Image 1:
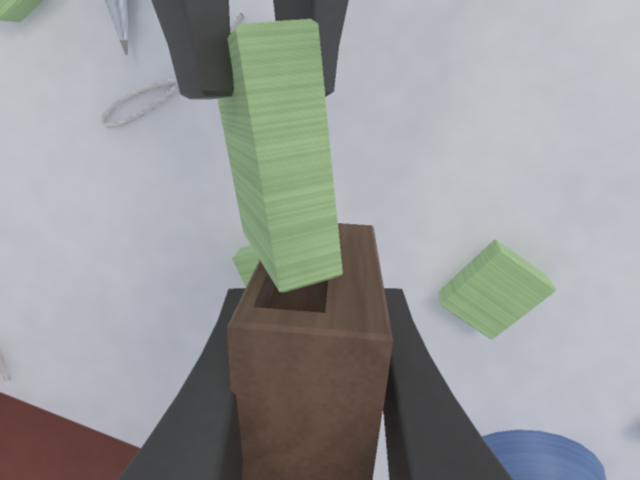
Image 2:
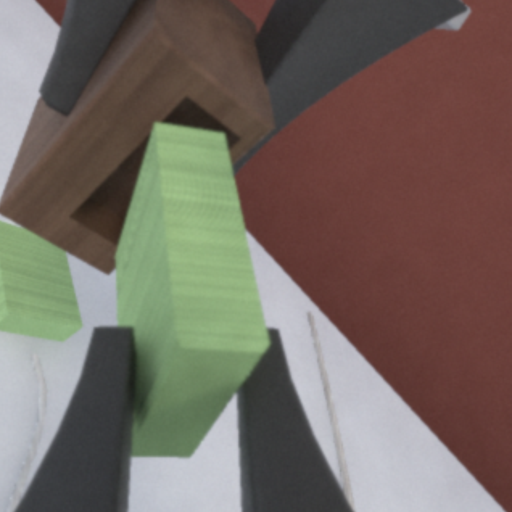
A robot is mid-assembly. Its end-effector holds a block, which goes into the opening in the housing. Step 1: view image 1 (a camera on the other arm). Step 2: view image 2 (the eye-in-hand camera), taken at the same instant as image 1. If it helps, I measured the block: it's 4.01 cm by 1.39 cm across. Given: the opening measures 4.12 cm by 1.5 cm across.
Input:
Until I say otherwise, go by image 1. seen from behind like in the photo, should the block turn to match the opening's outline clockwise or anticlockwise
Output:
clockwise

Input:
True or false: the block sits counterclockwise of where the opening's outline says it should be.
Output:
True.
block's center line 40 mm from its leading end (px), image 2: (181, 361)

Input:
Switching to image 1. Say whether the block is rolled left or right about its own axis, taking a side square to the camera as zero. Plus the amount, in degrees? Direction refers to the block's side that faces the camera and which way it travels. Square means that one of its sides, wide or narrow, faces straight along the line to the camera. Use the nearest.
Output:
right, 13 degrees
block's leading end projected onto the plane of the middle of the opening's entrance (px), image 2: (164, 189)
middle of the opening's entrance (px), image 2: (150, 179)

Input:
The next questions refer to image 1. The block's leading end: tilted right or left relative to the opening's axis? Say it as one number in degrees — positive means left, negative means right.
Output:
-9

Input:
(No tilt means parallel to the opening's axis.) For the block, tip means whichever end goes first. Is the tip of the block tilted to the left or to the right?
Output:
The tip is tilted to the right.
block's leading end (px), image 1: (285, 252)
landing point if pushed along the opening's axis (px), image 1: (285, 262)
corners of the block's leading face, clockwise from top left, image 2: (158, 123), (217, 133), (169, 255), (119, 250)

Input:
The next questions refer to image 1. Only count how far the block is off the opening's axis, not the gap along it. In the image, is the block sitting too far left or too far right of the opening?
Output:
Left

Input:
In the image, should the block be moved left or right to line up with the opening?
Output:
Right

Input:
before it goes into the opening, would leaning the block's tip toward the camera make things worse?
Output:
yes

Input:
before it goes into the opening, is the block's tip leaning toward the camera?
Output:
yes
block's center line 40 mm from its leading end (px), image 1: (259, 85)
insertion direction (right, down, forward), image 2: [0.01, -0.67, 0.75]
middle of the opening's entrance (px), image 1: (300, 263)
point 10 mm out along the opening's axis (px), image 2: (147, 209)

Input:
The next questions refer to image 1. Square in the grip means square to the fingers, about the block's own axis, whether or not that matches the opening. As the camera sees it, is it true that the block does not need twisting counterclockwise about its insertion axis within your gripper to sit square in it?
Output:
No
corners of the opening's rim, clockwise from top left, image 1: (284, 230), (332, 234), (325, 313), (253, 307)
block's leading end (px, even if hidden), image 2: (164, 197)
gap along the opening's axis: 2.8 mm
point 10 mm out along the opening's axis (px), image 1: (301, 227)
